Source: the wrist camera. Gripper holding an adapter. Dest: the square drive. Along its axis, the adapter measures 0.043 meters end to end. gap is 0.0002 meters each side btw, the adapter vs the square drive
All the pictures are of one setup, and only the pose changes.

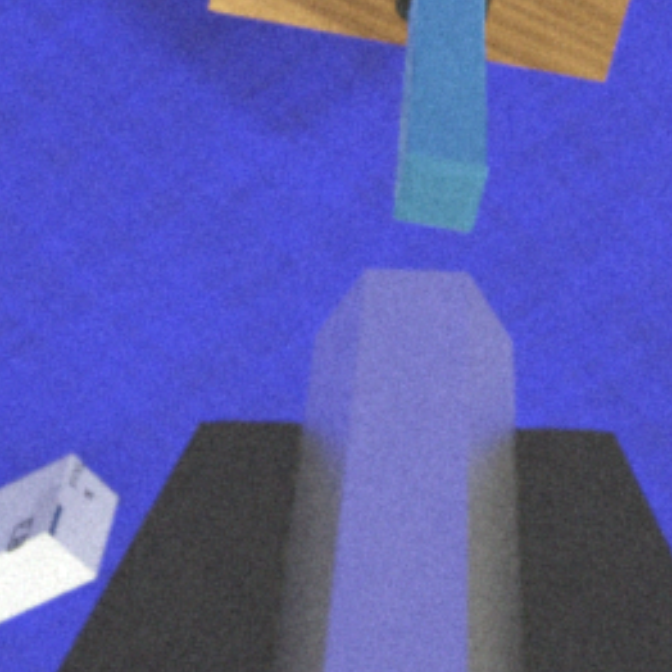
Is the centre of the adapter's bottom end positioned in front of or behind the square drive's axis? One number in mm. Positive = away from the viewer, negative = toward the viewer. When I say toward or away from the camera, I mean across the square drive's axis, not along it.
+1.2

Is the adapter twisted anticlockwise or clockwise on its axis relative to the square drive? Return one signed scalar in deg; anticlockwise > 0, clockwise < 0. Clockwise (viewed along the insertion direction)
+9
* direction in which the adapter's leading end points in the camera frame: [0.00, -0.51, 0.86]
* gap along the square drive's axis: 14.1 mm

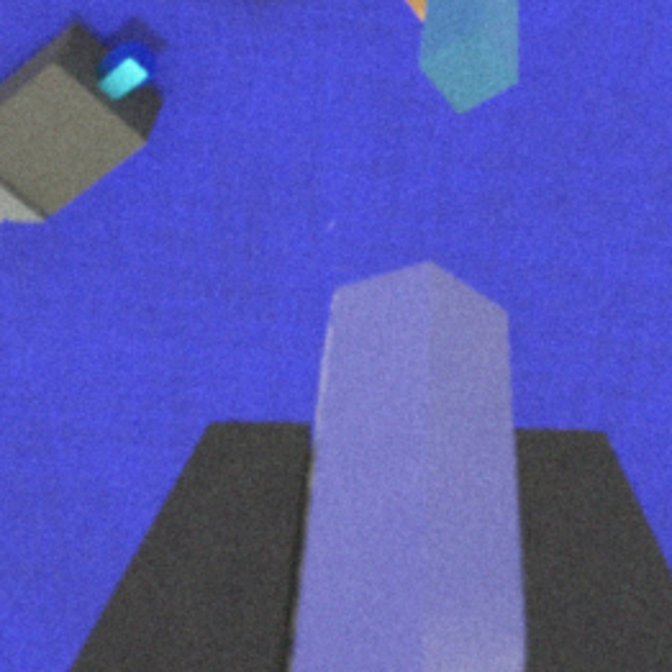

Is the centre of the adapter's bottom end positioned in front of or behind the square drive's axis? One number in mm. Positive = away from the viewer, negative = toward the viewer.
+2.9

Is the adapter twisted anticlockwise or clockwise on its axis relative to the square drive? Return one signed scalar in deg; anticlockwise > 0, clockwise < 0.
-15
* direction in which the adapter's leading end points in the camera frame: [-0.02, -0.51, 0.86]
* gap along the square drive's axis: 28.9 mm

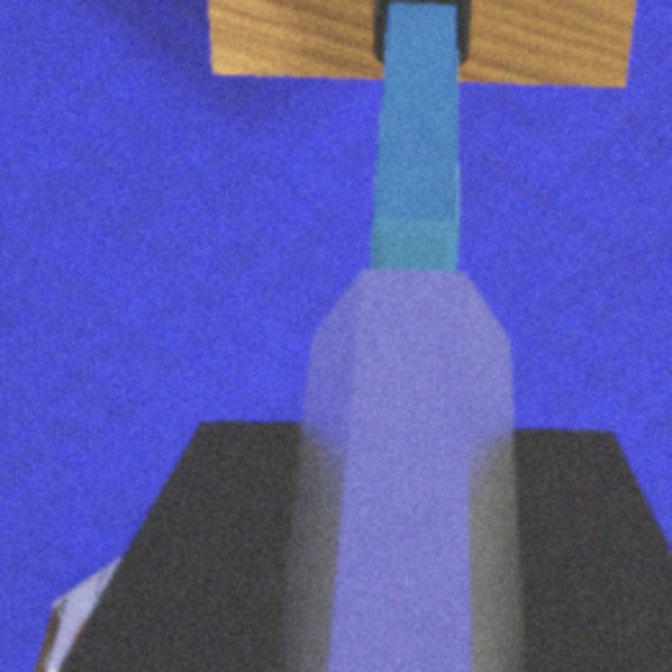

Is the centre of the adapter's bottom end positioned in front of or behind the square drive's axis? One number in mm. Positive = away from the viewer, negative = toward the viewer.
0.0

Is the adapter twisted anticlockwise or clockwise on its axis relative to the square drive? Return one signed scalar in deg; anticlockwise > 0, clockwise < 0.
0
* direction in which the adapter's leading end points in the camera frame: [-0.02, -0.51, 0.86]
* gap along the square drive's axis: 7.9 mm

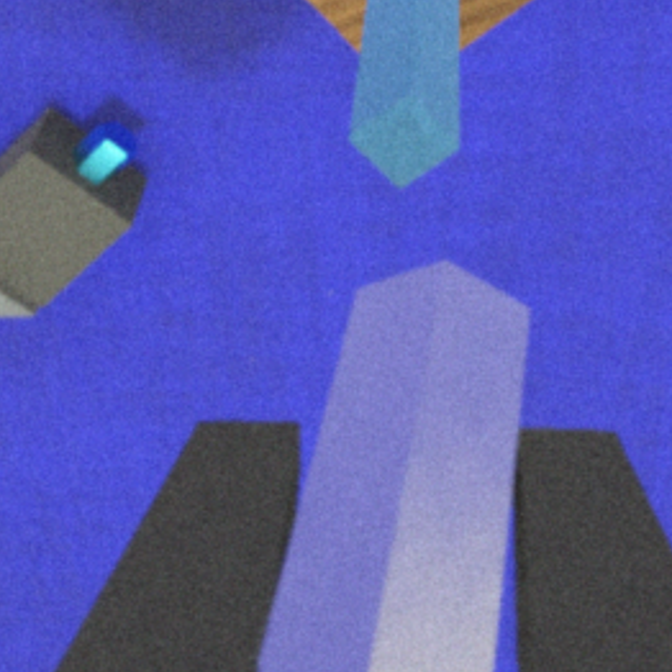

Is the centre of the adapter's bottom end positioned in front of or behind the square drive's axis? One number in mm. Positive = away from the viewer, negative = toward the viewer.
+3.5

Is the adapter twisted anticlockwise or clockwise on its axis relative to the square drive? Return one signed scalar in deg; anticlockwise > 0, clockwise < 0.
-12
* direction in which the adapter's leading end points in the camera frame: [0.10, -0.54, 0.83]
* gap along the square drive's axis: 17.2 mm
